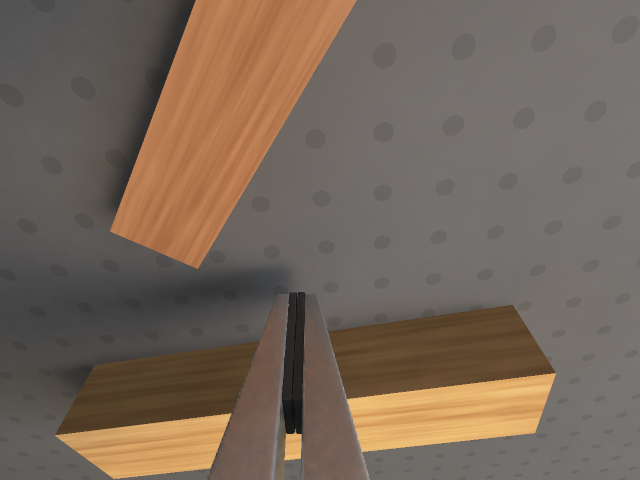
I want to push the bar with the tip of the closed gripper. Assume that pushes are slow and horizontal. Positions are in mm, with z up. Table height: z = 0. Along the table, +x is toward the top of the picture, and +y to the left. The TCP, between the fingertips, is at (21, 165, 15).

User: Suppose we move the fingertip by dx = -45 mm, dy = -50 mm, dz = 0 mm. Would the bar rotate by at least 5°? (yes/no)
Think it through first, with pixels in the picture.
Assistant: The push goes from (298, 310) to (422, 382).
In the picture, it goes mostly right.
The center of mass is at (301, 397).
The push's line passes above the center of mass.
Pushing right, above the center of mass, turns it clockwise.
Answer: yes

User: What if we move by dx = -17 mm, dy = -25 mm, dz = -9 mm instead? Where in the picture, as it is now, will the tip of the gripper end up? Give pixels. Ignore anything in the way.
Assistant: (365, 322)

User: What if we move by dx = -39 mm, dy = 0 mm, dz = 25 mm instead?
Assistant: (299, 442)
